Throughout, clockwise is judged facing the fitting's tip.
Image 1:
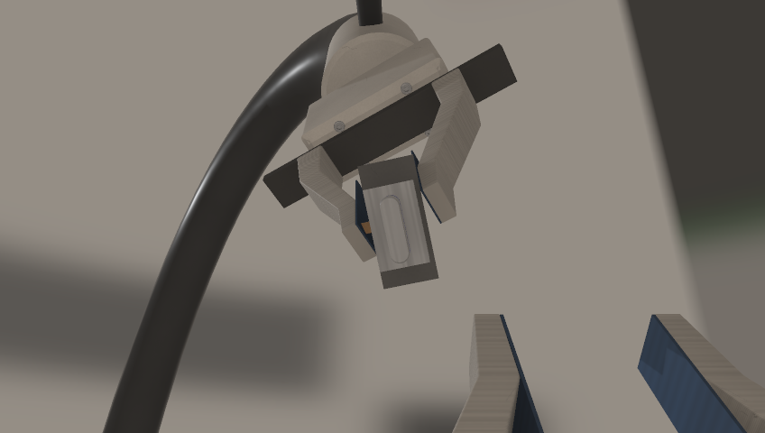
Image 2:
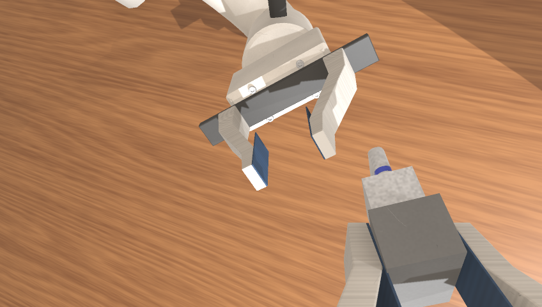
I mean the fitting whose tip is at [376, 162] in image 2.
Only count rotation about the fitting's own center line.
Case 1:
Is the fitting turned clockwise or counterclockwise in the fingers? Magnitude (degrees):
clockwise, 16 deg

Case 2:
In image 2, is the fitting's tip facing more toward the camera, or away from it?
away

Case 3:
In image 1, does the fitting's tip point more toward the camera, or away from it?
toward

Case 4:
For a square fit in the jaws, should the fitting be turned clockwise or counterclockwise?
counterclockwise
